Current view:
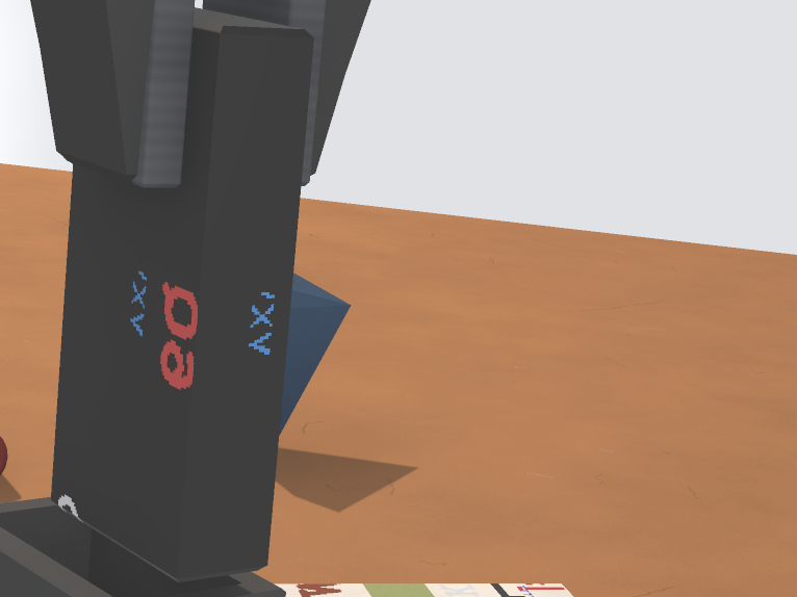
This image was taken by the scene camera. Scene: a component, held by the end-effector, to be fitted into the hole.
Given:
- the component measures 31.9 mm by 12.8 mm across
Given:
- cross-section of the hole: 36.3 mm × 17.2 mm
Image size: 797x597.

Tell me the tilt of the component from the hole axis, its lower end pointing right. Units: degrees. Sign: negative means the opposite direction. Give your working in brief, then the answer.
Lower end at (155, 538)
50 mm back along its center line: (185, 145)
If it were straight, that would be at (185, 145)
The difference has a component of 0.0 px left
At about 8.3 px/mm, that's 0.0 / 8.3 = 0.0 mm
Its back end leans asin(0.0 / 50) = 0° that way
Answer: 0
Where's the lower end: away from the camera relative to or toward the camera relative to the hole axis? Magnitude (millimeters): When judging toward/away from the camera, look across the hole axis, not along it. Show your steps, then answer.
Lower end at (155, 538), hole at (108, 548)
Gap along the axis ≈ 4.1 mm
Pushed straight in, it lands at (152, 569)
Its miss has a component of 18.3 px toward the camera
Scale that way ≈ 2.61 px/mm
Offset = 18.3 / 2.61 = 7.0 mm
Answer: Toward, 7.0 mm
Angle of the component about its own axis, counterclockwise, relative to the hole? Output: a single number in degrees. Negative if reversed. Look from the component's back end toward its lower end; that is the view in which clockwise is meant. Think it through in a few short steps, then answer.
Across its lower end, its midline runs from (116, 543) to (193, 533)
Matched to the hole, that would run from (117, 543) to (192, 532)
So it's rolled about 2° clockwise
Answer: -2
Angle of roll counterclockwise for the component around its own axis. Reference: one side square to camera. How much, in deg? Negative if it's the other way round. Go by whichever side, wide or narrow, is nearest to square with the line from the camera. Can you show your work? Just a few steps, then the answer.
Across its lower end, its midline runs from (116, 543) to (193, 533)
Square to the camera, that would run from (110, 535) to (199, 540)
So it's rolled about 32° counterclockwise
Answer: 32
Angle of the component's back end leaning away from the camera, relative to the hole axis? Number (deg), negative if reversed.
0
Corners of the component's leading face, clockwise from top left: (59, 507), (134, 498), (257, 570), (178, 582)
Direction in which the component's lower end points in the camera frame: [-0.10, 0.98, 0.19]
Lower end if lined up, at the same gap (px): (110, 518)
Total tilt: 0 deg
